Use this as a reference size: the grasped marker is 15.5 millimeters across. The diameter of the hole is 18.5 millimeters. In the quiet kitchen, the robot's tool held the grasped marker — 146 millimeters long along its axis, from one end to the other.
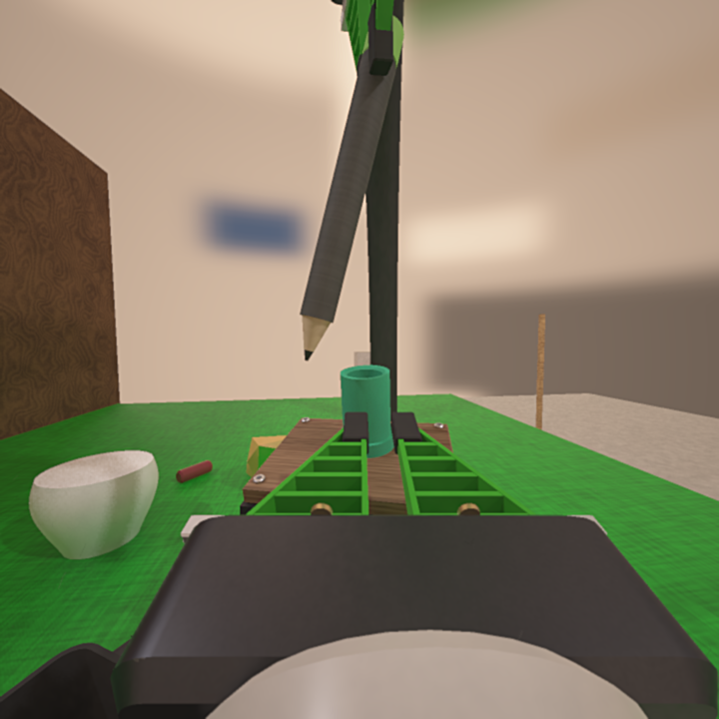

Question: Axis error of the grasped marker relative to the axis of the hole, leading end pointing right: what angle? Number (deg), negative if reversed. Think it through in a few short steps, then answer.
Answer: Leading end at [306, 360]
50 mm back along its center line: [333, 251]
If it were straight, that would be at [296, 242]
The difference has a component of 35.2 px right
At about 2.36 px/mm, that's 35.2 / 2.36 = 14.9 mm
Its tail end leans asin(14.9 / 50) = 17° that way, so its leading end points left
Answer: -17

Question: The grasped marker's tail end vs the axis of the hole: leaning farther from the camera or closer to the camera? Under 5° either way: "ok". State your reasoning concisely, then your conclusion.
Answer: If it were straight, the grasped marker would be seen about 76° from end-on
It's seen about 85° from end-on
Its tail end leans 85 - 76 = 9° farther from the camera, so its leading end points closer to the camera
Answer: farther

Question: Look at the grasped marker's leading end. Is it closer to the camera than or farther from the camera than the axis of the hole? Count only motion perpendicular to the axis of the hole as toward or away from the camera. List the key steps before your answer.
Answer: Leading end at [306, 360], hole at [364, 371]
Gap along the axis ≈ 11.6 mm
Pushed straight in, it lands at [308, 385]
Its miss has a component of 9.8 px closer to the camera
Scale that way ≈ 0.62 px/mm
Offset = 9.8 / 0.62 = 15.8 mm
Answer: closer

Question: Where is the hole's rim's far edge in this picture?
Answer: [362, 366]

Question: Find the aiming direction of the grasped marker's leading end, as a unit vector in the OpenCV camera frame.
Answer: [-0.24, 0.97, 0.05]

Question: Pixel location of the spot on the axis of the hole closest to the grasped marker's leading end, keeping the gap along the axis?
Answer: [363, 349]
